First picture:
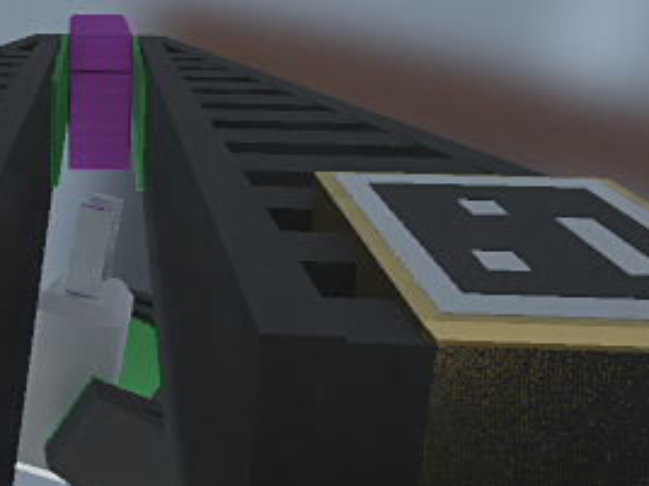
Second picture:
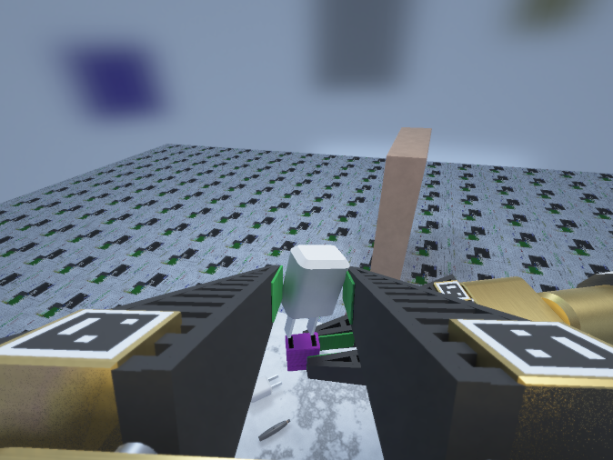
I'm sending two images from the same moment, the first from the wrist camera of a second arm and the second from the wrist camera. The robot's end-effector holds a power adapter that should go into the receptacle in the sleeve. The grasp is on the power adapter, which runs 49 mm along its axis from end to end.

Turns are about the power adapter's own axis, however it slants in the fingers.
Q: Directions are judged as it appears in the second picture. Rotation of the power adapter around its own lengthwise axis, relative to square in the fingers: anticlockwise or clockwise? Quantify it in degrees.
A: Anticlockwise, 23 degrees
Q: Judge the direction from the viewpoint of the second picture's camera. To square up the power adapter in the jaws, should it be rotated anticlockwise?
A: No
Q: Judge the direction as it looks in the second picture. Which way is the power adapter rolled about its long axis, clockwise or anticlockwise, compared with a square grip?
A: Anticlockwise
